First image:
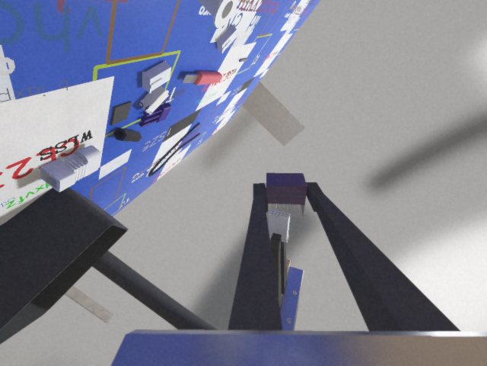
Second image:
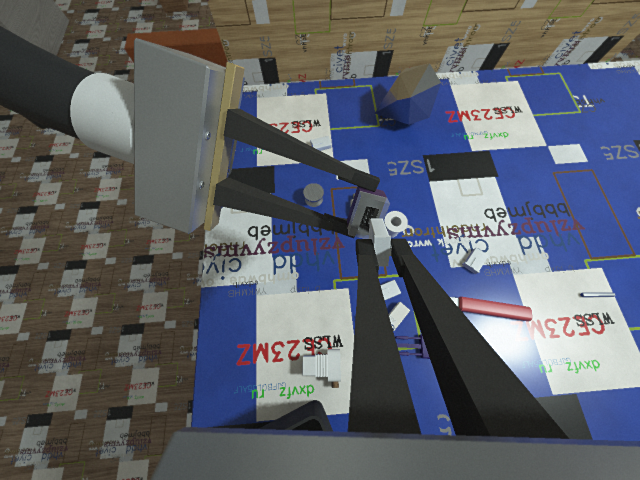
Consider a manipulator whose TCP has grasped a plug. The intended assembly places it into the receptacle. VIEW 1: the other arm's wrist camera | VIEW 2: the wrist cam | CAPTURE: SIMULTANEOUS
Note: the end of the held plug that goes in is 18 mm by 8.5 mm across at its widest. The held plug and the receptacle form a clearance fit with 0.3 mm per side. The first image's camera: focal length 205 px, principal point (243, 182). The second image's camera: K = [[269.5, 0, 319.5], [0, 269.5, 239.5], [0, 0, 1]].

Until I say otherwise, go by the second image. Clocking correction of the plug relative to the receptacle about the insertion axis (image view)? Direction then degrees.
CW 16 deg
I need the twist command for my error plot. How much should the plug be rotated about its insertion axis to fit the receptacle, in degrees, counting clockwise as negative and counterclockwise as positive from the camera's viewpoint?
-16°
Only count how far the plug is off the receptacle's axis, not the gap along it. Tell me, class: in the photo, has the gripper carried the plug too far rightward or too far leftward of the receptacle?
It has carried it too far rightward.
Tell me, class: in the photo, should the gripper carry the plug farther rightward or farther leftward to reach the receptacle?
It should carry it farther leftward.
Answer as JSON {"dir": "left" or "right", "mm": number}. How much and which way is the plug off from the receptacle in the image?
{"dir": "right", "mm": 2}
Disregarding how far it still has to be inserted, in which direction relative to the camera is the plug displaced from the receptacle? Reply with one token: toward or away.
away
